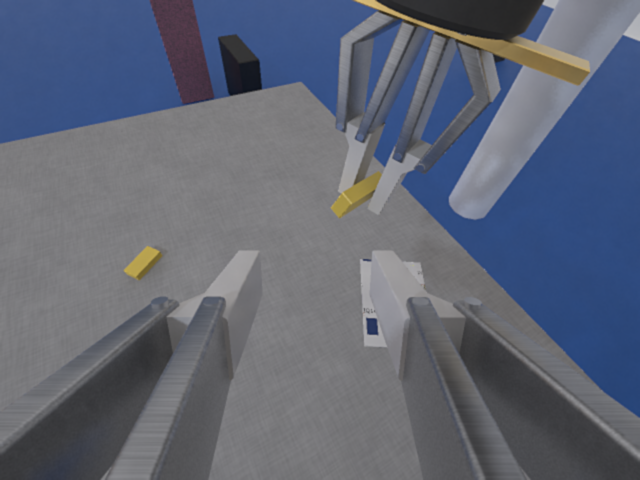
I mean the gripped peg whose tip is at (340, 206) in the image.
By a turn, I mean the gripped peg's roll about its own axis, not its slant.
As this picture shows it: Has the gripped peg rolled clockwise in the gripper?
yes
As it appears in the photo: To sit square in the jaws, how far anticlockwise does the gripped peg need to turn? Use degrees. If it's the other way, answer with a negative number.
16
